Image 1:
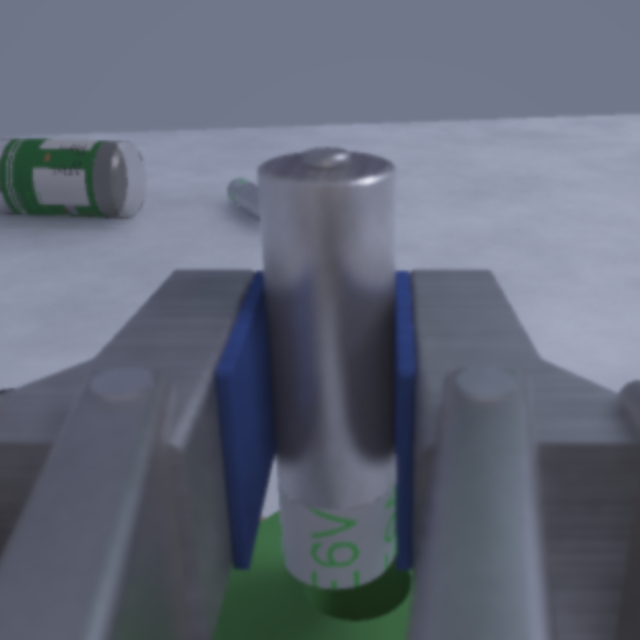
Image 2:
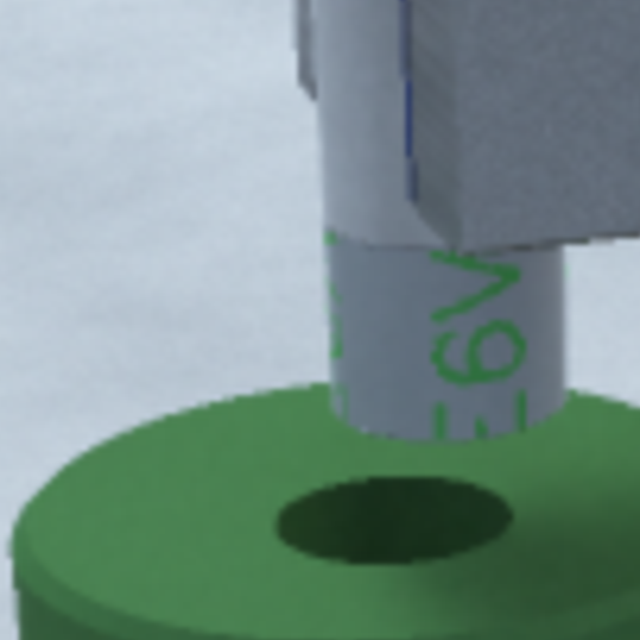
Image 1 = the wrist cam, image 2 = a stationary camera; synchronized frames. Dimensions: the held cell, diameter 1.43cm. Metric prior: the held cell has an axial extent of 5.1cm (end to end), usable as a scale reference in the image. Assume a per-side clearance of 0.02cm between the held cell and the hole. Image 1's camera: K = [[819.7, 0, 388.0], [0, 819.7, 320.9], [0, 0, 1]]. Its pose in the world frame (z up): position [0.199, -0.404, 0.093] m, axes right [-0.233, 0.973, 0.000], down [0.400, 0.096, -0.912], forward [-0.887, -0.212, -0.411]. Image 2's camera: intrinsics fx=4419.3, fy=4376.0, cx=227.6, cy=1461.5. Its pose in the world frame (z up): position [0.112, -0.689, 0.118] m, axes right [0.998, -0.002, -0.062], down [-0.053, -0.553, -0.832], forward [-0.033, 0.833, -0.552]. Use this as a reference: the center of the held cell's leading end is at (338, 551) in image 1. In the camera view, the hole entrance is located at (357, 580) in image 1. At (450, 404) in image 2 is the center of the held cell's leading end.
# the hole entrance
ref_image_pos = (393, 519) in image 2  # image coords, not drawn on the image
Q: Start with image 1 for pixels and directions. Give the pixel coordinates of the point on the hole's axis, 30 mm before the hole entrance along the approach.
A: (353, 385)

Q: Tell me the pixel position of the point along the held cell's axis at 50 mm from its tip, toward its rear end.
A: (326, 164)

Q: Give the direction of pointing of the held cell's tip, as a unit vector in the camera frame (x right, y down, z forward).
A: [0.00, 0.91, 0.41]

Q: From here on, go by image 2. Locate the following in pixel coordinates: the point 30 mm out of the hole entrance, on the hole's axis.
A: (371, 33)

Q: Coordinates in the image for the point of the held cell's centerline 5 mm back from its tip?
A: (447, 324)

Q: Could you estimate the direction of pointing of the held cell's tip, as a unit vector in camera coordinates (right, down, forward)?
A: [0.06, 0.83, 0.55]

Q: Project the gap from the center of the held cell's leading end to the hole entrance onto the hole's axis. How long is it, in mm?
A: 7.7 mm

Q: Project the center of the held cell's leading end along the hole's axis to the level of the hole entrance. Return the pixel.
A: (454, 523)

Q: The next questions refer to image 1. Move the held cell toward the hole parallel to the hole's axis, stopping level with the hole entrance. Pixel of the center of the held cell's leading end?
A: (340, 598)

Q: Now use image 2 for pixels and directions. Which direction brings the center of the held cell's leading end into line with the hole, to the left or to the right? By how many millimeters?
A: Left, 3.8 mm

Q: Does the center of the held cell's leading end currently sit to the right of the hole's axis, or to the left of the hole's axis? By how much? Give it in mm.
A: Right, 3.8 mm

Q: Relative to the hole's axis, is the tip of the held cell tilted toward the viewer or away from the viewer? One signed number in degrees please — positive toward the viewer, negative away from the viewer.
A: 0

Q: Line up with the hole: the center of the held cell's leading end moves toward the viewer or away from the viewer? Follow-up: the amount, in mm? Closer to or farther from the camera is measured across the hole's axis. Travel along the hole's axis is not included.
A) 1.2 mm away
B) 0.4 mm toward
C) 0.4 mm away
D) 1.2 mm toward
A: A

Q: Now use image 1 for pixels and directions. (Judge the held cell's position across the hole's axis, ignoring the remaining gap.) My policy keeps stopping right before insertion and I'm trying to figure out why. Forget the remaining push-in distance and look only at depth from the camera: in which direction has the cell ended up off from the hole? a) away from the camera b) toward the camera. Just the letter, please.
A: b

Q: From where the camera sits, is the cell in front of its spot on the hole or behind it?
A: in front
